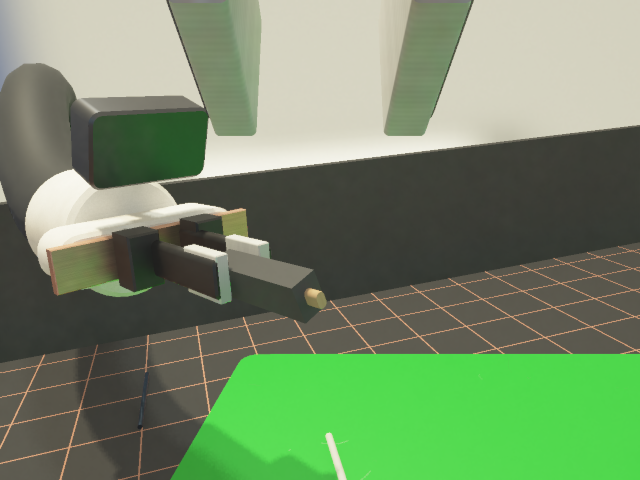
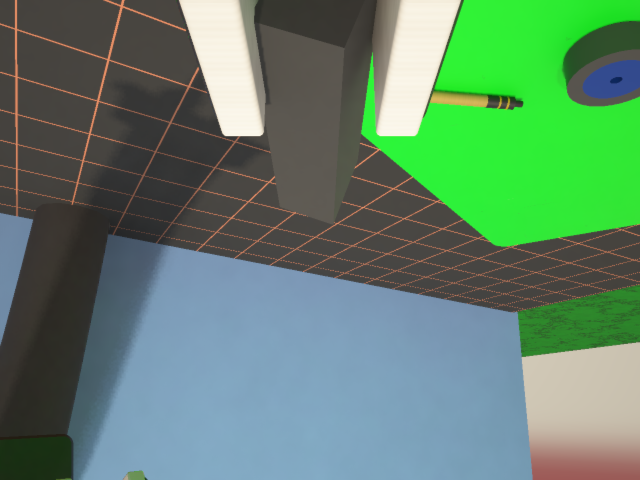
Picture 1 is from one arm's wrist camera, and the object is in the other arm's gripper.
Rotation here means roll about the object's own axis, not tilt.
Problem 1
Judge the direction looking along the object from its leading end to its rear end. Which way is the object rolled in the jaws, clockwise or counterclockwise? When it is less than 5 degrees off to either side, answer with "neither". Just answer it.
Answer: counterclockwise
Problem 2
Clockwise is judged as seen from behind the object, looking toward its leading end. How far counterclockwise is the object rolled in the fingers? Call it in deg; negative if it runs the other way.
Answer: -20
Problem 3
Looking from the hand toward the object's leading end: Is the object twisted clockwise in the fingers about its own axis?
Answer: yes
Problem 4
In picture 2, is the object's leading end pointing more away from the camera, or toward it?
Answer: away
